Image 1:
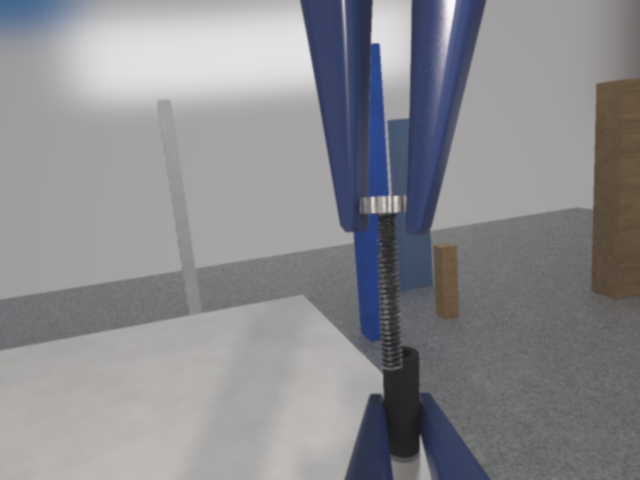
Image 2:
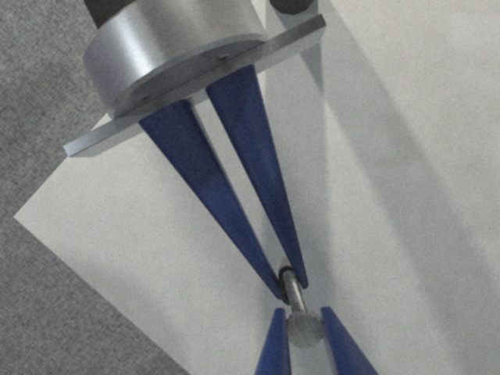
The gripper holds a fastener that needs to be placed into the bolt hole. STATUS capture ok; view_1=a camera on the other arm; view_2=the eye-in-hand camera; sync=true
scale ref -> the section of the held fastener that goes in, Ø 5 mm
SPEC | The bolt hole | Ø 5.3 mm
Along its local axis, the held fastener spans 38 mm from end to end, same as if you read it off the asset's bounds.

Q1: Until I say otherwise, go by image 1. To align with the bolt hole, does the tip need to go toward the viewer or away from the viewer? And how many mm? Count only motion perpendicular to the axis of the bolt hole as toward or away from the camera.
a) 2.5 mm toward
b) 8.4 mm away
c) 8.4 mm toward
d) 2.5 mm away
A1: b
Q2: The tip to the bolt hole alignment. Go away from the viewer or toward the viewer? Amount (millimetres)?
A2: away, 8.4 mm
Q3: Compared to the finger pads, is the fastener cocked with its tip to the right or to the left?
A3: right
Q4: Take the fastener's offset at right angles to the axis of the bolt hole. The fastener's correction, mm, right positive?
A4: 2.1 mm
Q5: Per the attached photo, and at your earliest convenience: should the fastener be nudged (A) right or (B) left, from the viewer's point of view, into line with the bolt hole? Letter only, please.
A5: A
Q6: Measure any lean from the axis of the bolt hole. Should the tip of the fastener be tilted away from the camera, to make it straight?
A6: Yes
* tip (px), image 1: [391, 367]
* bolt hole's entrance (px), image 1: [400, 353]
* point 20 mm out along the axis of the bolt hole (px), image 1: [399, 272]
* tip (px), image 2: [289, 275]
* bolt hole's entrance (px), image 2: [291, 295]
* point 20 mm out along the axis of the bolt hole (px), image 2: [295, 316]
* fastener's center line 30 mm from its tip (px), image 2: [301, 317]
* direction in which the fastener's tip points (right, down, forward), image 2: [-0.04, -0.24, 0.97]
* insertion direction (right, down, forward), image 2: [0.03, -0.10, 0.99]
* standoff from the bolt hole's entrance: 0.5 mm
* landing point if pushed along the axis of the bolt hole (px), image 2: [289, 274]
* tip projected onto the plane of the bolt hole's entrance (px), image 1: [391, 369]
